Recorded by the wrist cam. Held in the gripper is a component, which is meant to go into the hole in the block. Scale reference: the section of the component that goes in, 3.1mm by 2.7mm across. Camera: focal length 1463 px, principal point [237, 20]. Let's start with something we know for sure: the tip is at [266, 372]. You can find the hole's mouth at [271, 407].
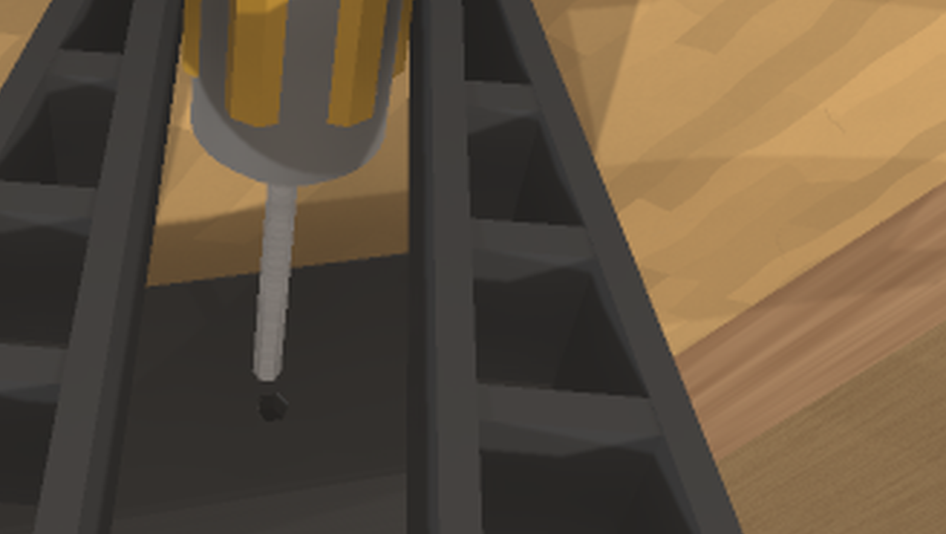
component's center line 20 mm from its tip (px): [277, 241]
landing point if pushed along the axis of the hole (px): [262, 391]
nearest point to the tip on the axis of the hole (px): [276, 388]
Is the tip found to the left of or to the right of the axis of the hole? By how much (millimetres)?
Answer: 1.5 mm left
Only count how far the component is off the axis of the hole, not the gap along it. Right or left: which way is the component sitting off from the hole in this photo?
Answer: left
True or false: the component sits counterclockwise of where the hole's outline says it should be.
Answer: False.
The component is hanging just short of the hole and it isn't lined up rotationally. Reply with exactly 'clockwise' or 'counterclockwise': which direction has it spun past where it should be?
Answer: clockwise
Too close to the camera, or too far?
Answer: Too far.
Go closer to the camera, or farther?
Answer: Closer.
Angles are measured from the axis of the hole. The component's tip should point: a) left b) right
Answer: a
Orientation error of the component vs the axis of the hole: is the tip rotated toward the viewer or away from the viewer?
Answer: toward
